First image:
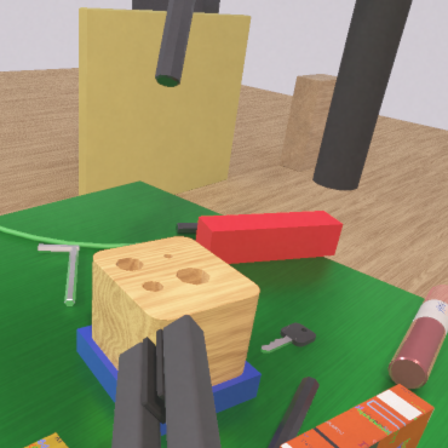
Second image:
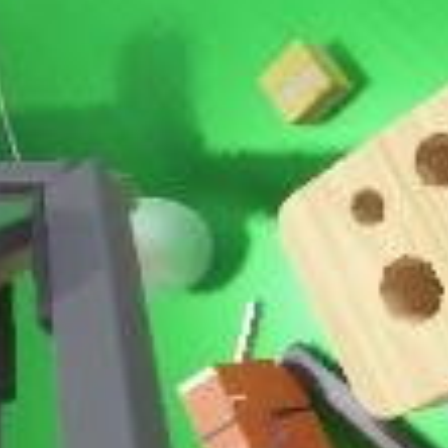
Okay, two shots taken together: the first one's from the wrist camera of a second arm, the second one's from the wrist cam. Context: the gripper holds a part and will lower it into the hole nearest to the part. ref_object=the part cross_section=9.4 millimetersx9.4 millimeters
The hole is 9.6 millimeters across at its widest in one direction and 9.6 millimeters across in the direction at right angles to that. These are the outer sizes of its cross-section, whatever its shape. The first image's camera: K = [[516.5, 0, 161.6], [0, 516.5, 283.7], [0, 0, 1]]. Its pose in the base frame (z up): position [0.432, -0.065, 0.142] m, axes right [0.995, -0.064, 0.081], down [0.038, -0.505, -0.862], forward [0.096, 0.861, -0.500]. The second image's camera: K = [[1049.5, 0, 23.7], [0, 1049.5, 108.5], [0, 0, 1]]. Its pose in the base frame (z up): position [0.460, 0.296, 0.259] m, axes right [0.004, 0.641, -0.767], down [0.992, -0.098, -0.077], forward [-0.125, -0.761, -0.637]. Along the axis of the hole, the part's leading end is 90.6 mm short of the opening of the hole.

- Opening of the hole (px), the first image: (153, 285)
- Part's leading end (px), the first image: (167, 82)
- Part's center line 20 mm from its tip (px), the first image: (176, 32)
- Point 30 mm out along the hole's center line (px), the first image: (158, 227)
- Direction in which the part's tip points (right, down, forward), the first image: [-0.18, 0.98, -0.03]
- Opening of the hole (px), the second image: (367, 207)
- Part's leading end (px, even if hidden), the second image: (117, 194)
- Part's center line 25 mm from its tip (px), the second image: (84, 209)
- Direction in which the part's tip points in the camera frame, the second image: [0.32, -0.03, 0.95]
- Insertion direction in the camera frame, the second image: [0.77, 0.08, 0.64]
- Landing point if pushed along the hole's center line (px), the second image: (370, 203)
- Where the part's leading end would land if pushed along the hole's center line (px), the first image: (150, 284)

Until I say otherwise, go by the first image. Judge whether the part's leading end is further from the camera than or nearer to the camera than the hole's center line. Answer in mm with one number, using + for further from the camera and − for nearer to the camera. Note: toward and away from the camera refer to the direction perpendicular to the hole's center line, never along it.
0.9

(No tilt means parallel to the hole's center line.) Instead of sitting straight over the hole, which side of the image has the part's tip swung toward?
Left

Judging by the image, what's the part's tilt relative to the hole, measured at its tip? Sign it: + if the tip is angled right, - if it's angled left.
-5.7°

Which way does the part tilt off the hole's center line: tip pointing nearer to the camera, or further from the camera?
Nearer

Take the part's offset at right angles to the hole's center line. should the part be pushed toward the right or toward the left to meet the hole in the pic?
toward the right

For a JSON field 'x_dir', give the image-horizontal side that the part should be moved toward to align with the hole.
right
